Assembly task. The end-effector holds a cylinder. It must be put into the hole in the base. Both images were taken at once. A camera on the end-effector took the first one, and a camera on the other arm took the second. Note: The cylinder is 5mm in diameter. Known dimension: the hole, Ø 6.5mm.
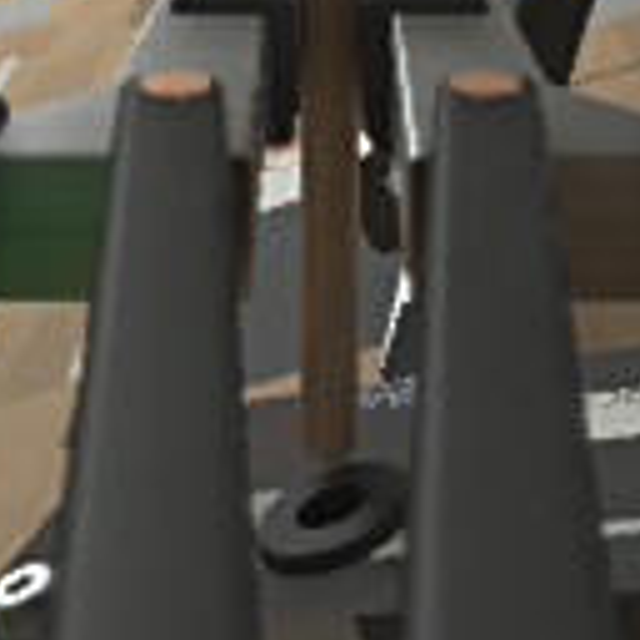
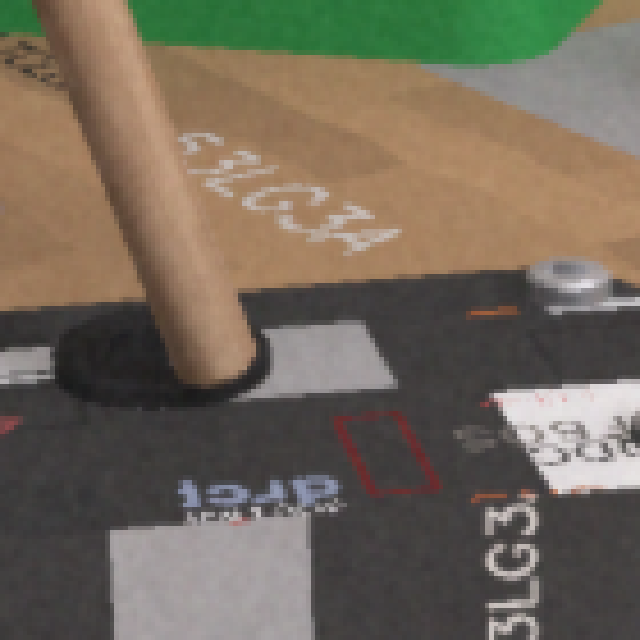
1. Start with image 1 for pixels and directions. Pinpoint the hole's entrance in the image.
(330, 505)
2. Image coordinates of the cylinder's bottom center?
(329, 452)
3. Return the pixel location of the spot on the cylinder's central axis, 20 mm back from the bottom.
(329, 220)
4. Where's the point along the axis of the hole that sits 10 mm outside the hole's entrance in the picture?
(294, 388)
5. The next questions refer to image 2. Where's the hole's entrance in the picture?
(160, 343)
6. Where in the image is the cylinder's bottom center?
(220, 371)
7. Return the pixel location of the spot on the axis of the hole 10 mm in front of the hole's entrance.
(152, 190)
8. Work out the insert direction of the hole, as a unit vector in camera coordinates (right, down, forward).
[0.07, 0.95, 0.29]
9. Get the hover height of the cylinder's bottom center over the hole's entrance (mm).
0.7
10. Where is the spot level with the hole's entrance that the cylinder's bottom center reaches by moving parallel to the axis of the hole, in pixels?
(220, 381)
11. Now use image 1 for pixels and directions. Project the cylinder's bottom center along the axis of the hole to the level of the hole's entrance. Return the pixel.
(332, 459)
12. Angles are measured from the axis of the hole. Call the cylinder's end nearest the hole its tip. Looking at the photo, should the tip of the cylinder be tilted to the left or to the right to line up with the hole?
To the right.
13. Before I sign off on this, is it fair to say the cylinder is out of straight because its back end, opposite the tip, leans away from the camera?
No
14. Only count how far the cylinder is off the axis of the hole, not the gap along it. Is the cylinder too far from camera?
Yes
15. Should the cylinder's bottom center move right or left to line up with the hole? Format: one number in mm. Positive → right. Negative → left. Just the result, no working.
-1.3
